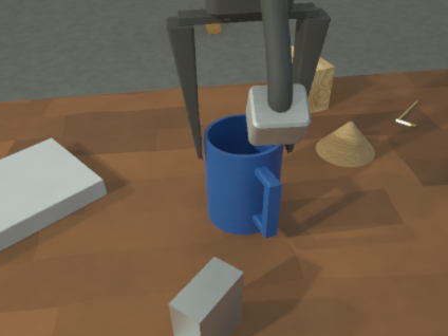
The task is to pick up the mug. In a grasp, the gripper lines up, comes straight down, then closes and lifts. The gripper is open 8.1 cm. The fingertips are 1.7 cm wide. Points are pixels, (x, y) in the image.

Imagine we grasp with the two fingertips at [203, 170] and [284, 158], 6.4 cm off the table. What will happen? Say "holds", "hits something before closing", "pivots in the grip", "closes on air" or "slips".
holds
